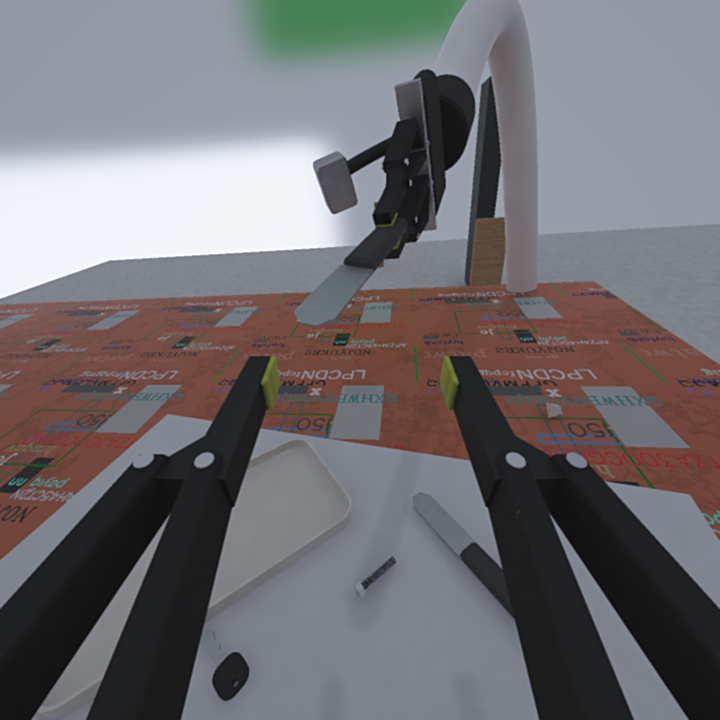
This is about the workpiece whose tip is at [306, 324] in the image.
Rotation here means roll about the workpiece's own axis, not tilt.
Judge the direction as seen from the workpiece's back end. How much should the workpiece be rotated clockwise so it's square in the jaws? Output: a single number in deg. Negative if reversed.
12
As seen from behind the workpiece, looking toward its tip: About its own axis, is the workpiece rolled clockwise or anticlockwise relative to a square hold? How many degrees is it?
12° anticlockwise
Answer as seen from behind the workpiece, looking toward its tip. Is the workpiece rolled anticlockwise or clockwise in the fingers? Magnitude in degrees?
12° anticlockwise
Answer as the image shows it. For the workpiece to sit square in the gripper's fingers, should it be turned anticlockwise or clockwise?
anticlockwise
